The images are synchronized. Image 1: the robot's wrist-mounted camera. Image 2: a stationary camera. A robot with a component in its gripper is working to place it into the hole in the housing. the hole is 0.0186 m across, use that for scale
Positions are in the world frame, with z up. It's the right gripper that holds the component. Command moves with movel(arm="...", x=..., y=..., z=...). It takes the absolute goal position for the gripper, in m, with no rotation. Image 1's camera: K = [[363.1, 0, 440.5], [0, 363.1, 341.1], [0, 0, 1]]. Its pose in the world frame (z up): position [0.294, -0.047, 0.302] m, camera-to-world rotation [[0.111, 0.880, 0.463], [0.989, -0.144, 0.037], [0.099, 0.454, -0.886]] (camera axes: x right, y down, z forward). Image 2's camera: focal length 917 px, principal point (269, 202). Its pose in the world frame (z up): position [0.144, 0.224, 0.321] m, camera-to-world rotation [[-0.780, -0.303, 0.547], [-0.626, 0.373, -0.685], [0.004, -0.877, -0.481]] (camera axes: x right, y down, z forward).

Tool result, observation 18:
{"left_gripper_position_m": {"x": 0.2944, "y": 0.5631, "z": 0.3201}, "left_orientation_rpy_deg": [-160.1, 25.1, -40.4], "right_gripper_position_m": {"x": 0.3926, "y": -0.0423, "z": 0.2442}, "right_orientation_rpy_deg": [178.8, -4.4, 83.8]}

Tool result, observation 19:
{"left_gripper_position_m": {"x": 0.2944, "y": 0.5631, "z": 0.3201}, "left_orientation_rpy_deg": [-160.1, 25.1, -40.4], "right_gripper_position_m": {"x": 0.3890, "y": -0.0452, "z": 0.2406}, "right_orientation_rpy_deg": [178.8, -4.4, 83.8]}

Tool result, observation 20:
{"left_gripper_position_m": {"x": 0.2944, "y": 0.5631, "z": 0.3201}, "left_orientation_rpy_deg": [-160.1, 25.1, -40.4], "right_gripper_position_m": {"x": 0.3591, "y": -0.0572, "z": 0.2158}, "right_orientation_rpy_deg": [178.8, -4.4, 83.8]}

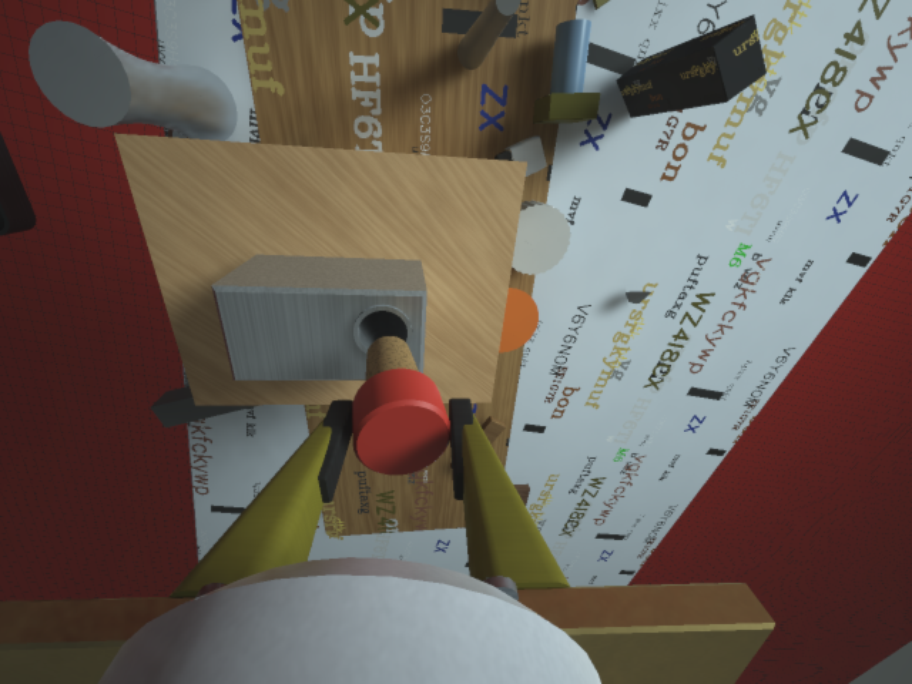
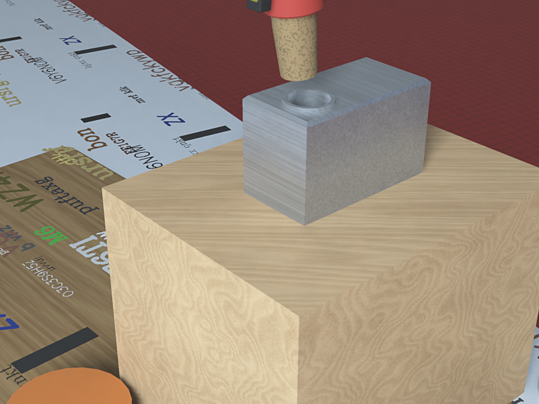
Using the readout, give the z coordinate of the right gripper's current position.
0.2158 m
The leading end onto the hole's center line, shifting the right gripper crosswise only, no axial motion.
movel(arm="right", x=0.3552, y=-0.0590, z=0.2158)
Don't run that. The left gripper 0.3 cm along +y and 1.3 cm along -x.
movel(arm="left", x=0.2814, y=0.5661, z=0.3201)
